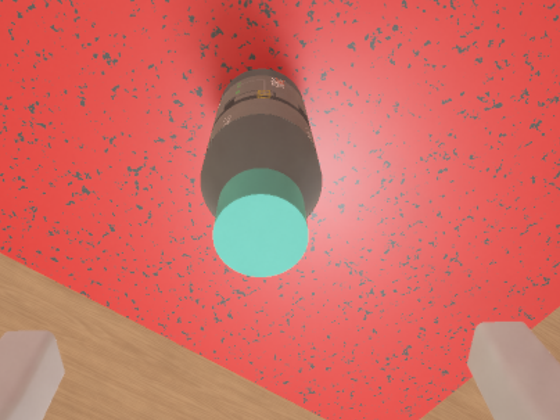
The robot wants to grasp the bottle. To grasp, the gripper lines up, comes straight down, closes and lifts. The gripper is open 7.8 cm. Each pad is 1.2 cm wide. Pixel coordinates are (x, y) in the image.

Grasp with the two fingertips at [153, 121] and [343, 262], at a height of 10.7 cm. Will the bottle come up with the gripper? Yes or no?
Yes
